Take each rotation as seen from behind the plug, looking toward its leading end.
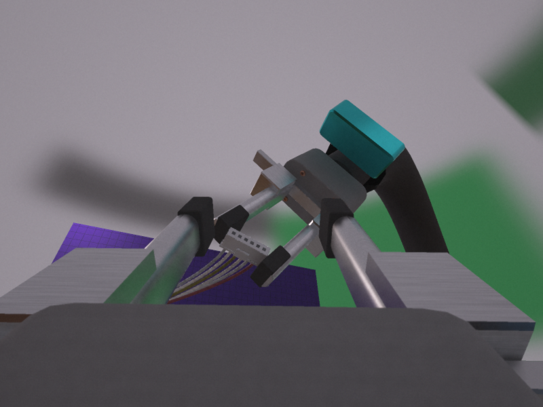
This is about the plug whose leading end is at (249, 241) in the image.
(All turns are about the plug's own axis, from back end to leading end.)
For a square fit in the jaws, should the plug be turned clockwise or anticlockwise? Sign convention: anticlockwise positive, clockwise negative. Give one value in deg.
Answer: 22

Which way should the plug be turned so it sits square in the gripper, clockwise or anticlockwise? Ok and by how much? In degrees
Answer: anticlockwise, 22 deg
